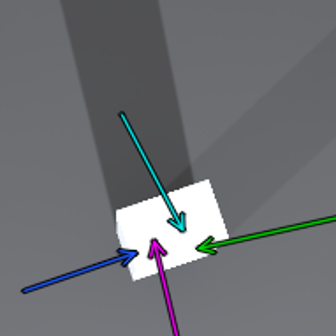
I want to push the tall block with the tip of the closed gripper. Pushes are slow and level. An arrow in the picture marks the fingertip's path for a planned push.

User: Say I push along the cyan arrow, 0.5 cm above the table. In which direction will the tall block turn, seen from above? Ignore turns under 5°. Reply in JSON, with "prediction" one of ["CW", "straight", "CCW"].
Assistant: {"prediction": "CW"}
